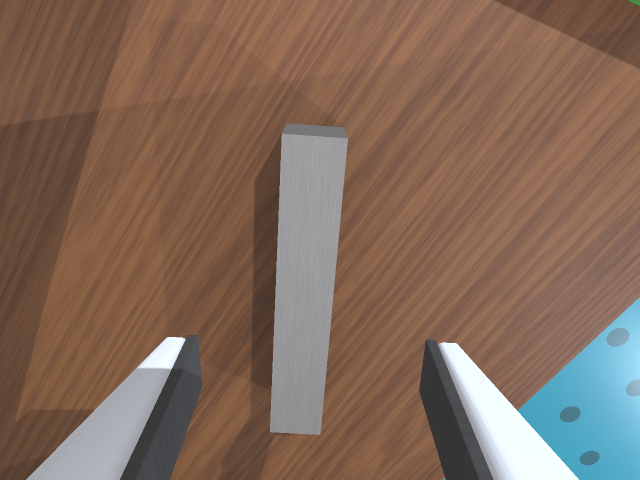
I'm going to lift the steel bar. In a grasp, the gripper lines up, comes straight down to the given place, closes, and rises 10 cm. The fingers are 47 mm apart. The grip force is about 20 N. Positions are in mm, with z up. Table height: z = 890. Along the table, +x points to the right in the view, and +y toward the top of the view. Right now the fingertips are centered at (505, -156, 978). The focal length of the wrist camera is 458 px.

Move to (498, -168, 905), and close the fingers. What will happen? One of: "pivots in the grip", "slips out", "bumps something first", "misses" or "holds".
holds

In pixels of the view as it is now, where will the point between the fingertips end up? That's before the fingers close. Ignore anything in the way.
(296, 266)

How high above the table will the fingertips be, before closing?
15 mm

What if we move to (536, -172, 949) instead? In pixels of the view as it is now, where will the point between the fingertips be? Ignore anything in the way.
(420, 343)

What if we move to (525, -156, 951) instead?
(385, 299)
